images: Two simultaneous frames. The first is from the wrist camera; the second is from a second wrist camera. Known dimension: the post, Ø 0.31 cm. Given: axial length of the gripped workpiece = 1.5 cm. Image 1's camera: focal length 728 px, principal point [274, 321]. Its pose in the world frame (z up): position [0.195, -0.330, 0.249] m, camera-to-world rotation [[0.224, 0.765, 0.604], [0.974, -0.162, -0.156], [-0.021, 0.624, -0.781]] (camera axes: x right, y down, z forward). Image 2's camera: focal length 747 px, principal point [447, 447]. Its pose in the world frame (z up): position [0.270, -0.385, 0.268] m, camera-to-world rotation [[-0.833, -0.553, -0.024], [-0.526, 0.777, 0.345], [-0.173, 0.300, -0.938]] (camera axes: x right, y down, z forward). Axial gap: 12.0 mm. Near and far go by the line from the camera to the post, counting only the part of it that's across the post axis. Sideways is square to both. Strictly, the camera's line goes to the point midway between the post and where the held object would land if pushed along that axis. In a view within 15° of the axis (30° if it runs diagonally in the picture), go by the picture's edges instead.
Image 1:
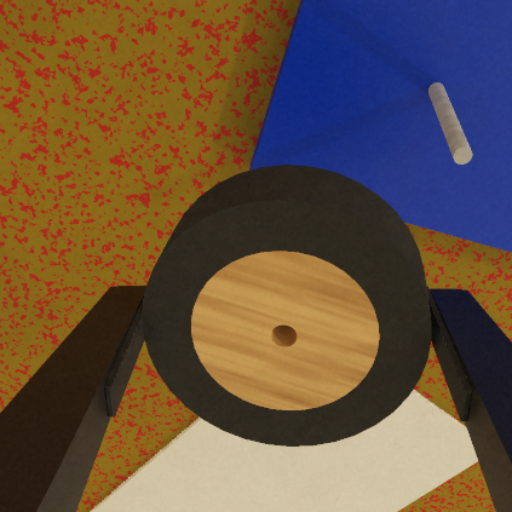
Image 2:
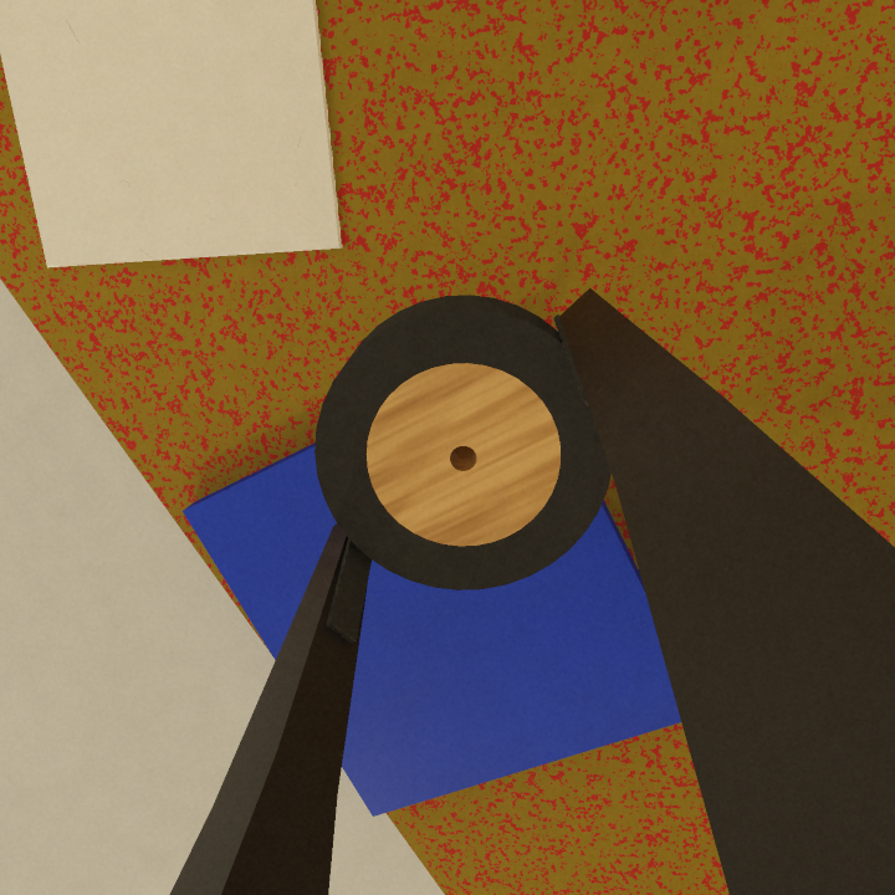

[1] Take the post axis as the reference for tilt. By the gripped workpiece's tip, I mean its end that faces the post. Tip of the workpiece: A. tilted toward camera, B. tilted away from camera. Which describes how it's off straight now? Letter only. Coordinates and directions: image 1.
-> B

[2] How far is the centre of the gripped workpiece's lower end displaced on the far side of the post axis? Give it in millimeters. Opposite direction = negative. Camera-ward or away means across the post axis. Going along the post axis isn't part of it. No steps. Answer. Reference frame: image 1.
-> 12

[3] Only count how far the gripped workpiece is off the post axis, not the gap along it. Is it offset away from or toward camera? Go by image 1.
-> Away

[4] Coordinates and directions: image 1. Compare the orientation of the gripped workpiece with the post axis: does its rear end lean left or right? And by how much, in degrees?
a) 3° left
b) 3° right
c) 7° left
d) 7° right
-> a

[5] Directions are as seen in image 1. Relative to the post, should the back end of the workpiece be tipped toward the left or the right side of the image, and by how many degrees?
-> Toward the right side, 3 degrees
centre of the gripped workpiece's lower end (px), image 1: [292, 288]
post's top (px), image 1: [462, 155]
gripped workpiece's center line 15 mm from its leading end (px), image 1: [284, 336]
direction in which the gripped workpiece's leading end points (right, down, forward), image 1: [0.11, -0.52, 0.85]
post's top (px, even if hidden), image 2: [439, 571]
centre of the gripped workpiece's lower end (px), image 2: [464, 428]
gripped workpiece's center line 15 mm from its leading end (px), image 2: [463, 458]
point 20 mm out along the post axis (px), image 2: [418, 623]
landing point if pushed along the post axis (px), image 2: [474, 409]
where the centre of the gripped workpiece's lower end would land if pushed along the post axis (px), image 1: [292, 250]
